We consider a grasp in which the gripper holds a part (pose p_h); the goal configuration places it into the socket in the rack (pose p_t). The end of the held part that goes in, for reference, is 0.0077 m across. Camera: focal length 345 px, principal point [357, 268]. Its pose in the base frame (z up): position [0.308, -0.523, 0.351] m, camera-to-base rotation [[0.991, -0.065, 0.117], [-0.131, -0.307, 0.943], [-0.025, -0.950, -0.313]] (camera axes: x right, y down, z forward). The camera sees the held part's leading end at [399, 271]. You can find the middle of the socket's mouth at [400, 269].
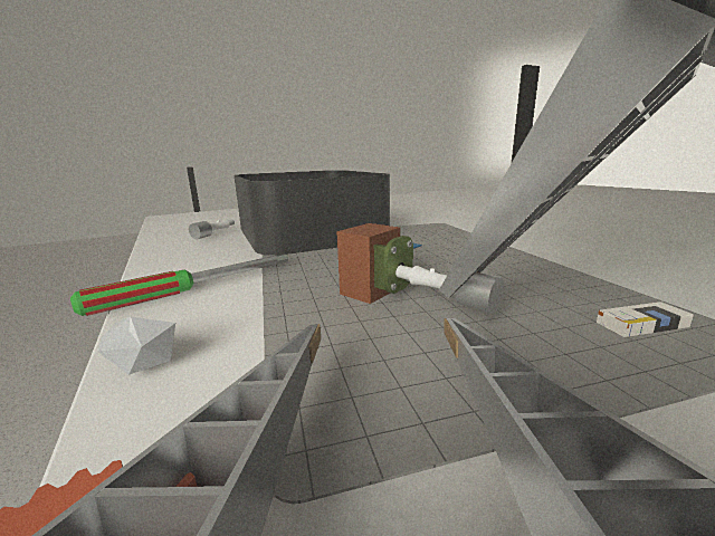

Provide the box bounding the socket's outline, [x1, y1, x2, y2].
[396, 262, 404, 276]
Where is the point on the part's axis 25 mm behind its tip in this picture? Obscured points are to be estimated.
[435, 280]
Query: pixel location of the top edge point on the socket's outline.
[402, 262]
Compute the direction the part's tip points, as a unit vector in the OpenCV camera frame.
[-0.72, -0.19, 0.67]
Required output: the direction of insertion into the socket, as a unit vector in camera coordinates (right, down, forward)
[-0.76, -0.18, 0.62]
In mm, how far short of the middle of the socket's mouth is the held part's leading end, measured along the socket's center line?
0 mm
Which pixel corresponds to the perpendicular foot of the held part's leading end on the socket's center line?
[401, 269]
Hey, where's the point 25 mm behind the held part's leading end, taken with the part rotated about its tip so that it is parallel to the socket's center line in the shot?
[436, 279]
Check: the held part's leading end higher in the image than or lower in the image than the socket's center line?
Lower
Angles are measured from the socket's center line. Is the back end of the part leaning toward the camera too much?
Yes
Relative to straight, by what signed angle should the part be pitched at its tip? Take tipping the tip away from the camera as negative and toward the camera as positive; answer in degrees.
+3.4°
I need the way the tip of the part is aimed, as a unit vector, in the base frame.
[-0.62, 0.78, -0.01]
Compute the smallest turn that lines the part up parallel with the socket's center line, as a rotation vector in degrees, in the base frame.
[0, 0, 4]
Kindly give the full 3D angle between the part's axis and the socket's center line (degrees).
3.6
